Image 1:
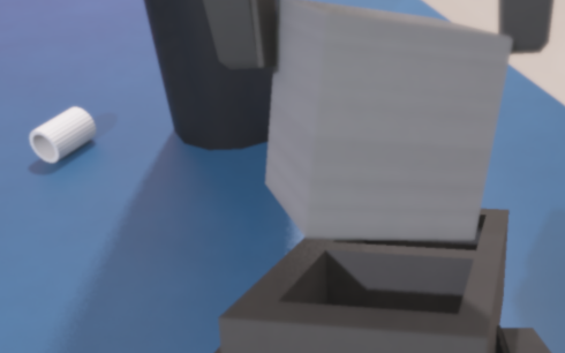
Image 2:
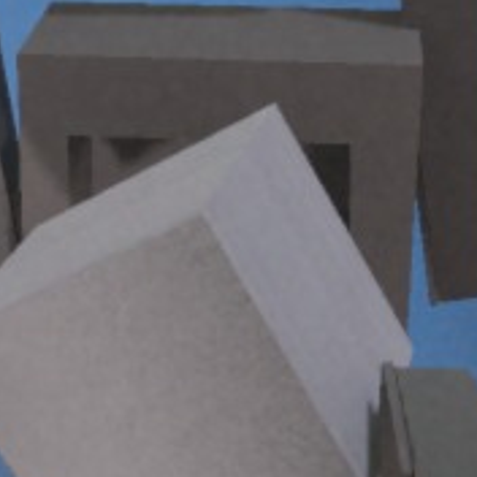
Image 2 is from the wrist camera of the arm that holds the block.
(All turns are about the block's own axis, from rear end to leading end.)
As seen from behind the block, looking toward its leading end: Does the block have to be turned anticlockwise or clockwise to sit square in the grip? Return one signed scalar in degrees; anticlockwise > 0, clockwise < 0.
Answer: -31.8
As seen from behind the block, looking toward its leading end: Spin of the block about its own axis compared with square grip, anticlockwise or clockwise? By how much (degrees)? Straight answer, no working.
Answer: anticlockwise, 31.8 degrees
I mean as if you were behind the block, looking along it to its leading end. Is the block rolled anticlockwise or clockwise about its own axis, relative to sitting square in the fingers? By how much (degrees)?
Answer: anticlockwise, 31.8 degrees
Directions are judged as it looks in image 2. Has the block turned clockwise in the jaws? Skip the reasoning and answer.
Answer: no
